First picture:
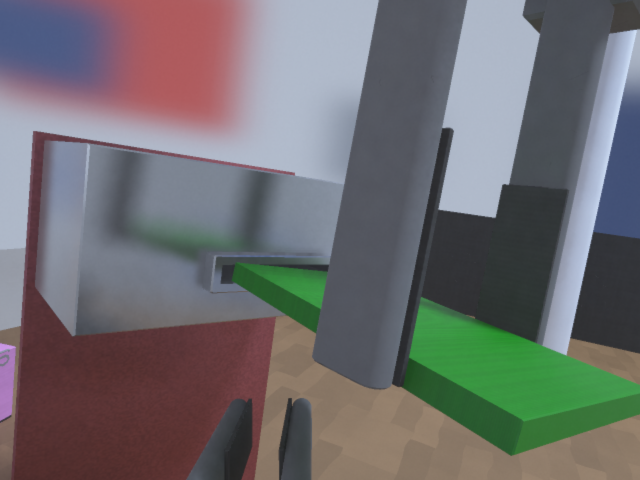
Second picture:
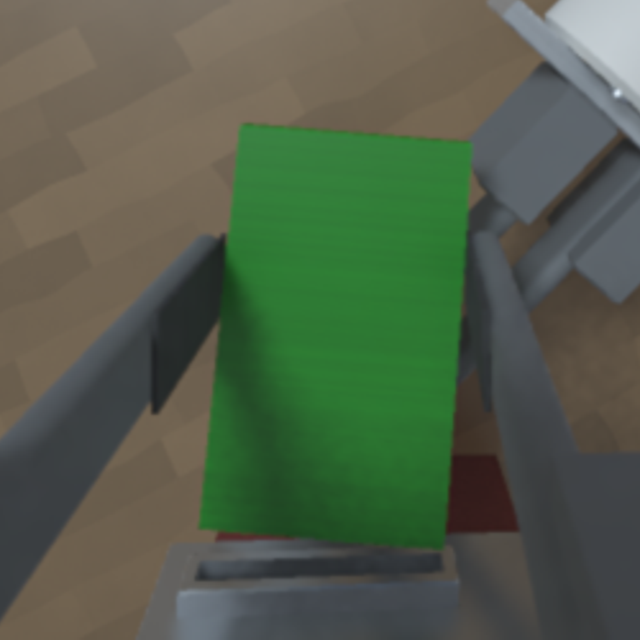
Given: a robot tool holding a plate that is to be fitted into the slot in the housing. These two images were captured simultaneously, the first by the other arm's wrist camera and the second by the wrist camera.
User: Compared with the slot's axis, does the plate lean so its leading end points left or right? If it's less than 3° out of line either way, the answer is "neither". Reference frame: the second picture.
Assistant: Left
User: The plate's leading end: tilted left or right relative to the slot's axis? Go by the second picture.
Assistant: Left
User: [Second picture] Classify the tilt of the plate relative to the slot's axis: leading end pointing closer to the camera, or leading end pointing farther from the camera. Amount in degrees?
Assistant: Closer, 2.2°
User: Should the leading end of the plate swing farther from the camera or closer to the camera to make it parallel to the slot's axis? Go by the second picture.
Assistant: Farther
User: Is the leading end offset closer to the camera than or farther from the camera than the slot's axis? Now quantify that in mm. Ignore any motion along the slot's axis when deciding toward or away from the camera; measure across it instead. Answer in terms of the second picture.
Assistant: Closer, 0.1 mm
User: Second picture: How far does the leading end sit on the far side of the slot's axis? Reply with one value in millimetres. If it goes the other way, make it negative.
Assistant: -0.1
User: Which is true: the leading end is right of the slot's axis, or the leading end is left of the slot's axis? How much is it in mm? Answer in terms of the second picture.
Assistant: 0.0 mm
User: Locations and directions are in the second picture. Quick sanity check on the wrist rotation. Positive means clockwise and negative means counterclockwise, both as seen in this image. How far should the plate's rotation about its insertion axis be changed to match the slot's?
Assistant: -4.6°
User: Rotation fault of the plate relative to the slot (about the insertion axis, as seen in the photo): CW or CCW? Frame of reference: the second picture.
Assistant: CW
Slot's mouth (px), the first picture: (293, 273)
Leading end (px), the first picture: (307, 277)
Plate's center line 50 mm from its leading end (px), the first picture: (449, 346)
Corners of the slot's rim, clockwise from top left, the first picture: (222, 264), (351, 264), (349, 279), (220, 284)
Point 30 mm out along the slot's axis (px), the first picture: (366, 300)
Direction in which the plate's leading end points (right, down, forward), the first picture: [-0.58, -0.22, 0.78]
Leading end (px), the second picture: (322, 532)
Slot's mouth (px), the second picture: (321, 566)
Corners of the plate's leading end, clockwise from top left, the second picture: (205, 514), (442, 534), (443, 551), (198, 530)
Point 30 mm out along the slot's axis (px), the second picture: (325, 409)
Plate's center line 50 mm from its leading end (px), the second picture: (344, 270)
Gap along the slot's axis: 6.6 mm
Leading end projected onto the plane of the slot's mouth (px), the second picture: (321, 567)
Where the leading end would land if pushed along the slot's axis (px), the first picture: (293, 272)
